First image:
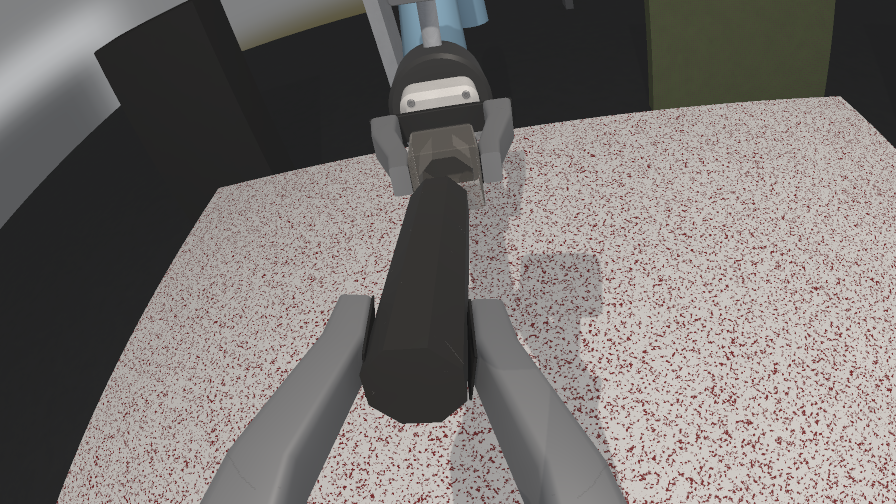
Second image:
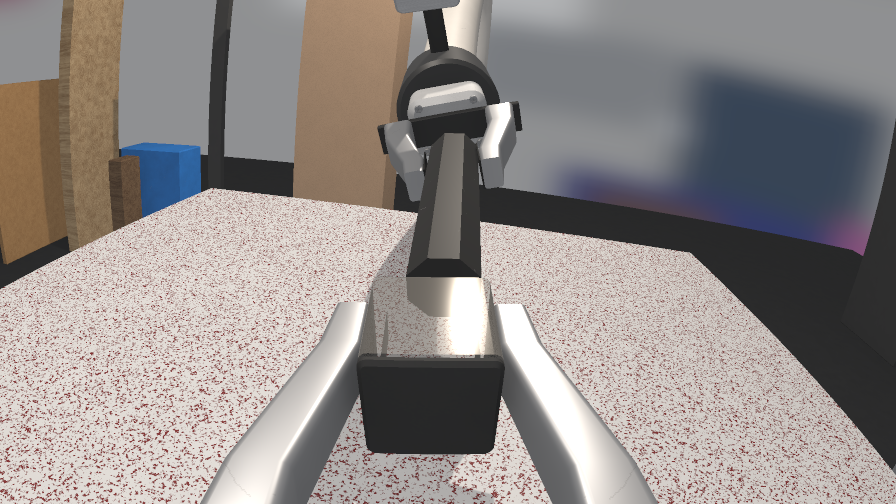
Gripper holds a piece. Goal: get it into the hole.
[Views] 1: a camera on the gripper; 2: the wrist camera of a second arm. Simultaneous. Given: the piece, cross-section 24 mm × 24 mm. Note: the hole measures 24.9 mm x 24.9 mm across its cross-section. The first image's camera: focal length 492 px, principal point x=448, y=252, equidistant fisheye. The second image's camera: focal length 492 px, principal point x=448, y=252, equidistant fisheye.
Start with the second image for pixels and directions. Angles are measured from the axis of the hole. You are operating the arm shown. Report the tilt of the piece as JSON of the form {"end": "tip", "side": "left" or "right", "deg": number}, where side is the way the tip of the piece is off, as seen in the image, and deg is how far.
{"end": "tip", "side": "left", "deg": 4}
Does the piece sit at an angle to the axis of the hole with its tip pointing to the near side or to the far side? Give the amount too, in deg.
far side, 5°
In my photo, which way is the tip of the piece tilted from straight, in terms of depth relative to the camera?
Away from the camera
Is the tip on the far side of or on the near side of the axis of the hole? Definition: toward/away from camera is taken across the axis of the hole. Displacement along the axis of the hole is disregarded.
far side
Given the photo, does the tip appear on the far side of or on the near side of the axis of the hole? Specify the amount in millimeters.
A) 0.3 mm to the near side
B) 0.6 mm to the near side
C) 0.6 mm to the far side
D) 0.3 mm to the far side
C
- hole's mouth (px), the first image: x=447, y=182
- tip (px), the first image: x=439, y=204
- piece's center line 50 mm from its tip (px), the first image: x=431, y=260
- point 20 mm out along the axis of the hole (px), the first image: x=449, y=202
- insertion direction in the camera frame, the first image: [-0.03, -0.54, 0.84]
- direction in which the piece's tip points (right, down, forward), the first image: [0.04, -0.47, 0.88]
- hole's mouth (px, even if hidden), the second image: x=431, y=324
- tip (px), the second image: x=443, y=289
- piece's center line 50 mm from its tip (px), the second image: x=449, y=212
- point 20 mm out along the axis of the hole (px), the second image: x=431, y=286
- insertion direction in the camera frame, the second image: [0.02, 0.48, -0.88]
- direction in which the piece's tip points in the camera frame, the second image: [-0.04, 0.56, -0.83]
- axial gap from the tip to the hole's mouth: 19.4 mm
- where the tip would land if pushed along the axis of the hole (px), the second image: x=444, y=325
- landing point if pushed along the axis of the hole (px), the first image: x=439, y=185
